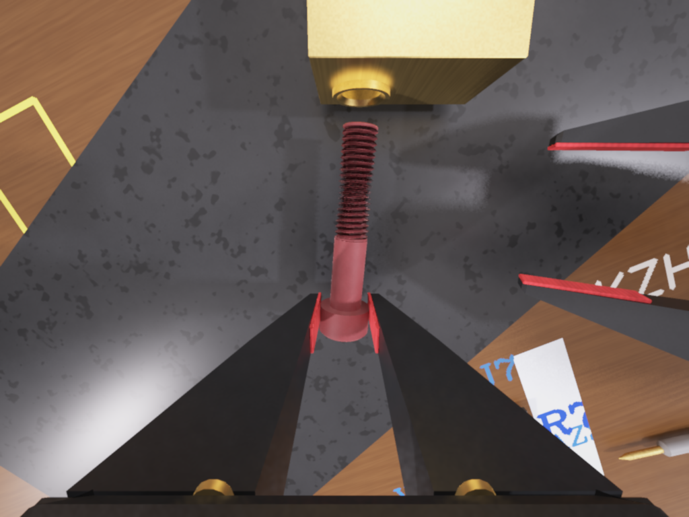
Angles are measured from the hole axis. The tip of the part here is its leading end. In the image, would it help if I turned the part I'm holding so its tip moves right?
No
